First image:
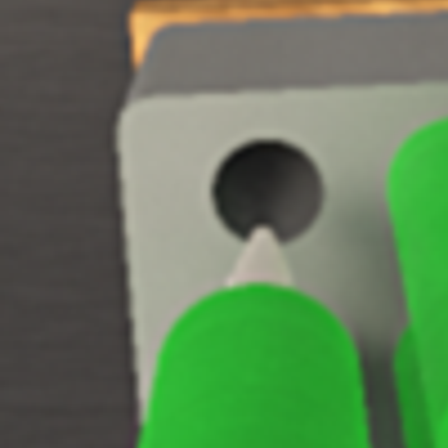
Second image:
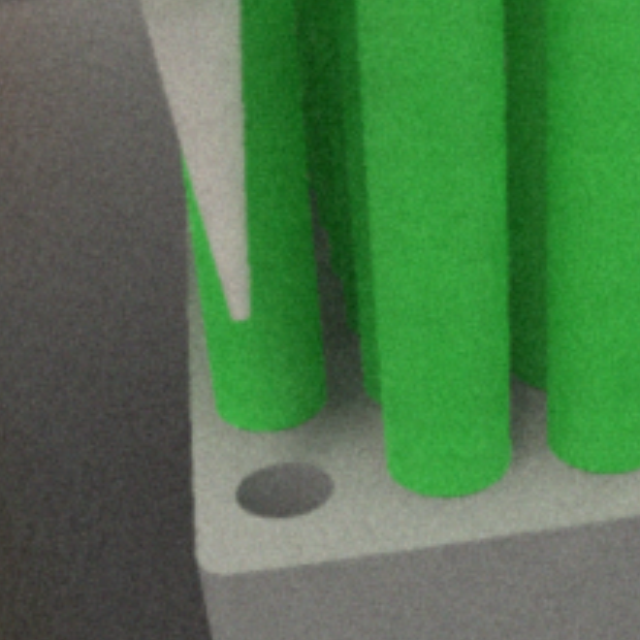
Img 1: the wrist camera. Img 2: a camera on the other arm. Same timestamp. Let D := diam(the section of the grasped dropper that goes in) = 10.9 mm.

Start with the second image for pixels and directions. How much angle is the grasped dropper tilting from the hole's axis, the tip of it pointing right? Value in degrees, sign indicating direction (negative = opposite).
+2
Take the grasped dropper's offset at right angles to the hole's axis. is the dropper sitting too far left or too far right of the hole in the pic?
too far left
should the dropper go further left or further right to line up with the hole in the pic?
further right
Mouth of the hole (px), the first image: (267, 192)
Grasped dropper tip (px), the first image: (263, 239)
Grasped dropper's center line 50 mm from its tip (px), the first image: (255, 422)
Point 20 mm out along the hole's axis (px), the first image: (266, 248)
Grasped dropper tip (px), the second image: (241, 315)
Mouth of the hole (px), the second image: (284, 489)
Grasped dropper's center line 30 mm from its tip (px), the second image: (200, 67)
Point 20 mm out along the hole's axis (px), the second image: (267, 350)
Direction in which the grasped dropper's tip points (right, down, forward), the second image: [0.08, 0.85, 0.52]
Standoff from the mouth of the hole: 24.9 mm
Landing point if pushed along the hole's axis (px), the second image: (264, 493)
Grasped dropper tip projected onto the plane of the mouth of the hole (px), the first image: (265, 170)
